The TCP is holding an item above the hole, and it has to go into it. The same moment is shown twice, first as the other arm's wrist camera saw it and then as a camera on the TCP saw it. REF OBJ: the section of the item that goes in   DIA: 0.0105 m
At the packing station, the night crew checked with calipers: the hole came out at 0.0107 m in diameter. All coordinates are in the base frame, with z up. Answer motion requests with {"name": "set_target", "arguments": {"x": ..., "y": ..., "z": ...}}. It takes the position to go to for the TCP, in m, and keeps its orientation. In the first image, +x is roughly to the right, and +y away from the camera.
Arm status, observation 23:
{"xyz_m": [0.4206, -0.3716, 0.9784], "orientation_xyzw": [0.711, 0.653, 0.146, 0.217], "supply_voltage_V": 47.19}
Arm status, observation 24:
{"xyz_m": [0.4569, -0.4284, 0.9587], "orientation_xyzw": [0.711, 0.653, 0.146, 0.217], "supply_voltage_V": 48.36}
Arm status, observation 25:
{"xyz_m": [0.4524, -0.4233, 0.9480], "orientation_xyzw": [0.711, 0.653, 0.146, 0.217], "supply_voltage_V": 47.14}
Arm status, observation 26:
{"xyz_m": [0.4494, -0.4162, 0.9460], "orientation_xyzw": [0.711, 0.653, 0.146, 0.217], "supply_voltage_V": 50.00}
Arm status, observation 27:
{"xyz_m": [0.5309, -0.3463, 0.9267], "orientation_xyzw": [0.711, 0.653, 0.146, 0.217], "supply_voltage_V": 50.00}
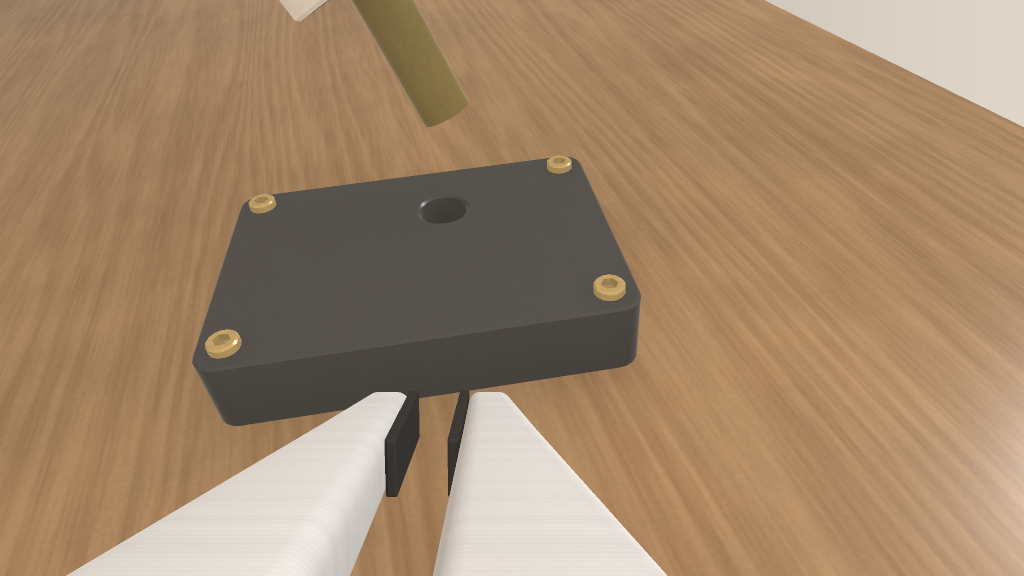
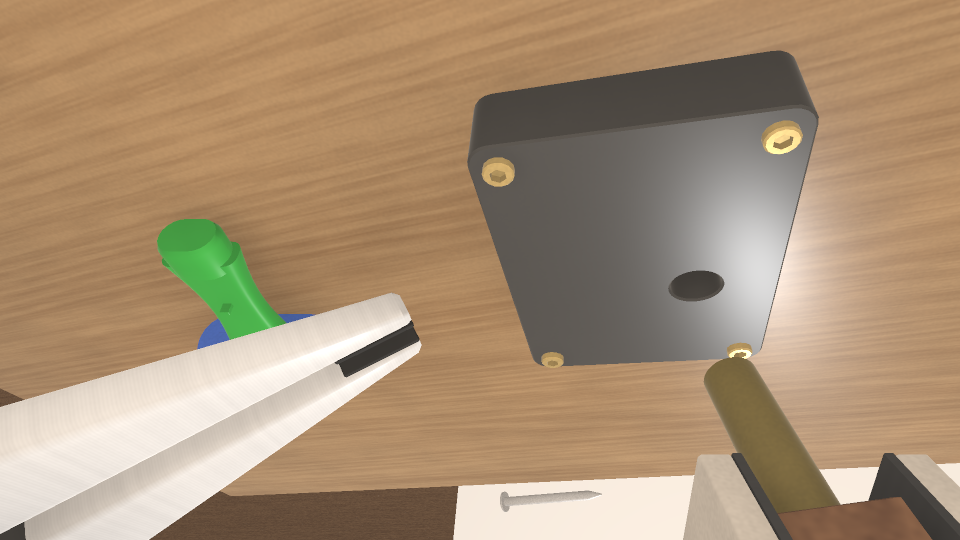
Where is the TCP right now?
[0.5309, -0.3463, 0.9267]

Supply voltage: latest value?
50.00 V

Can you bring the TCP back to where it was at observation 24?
{"name": "set_target", "arguments": {"x": 0.4569, "y": -0.4284, "z": 0.9587}}

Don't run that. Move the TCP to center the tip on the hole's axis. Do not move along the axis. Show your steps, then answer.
Now at [0.5309, -0.3463, 0.9267]
Move by [-0.0031, -0.0044, 0.0000]
x: 0.5309 - 0.0031 = 0.5278
y: -0.3463 - 0.0044 = -0.3507
z: 0.9267 + 0.0000 = 0.9267
Answer: {"name": "set_target", "arguments": {"x": 0.5278, "y": -0.3507, "z": 0.9267}}
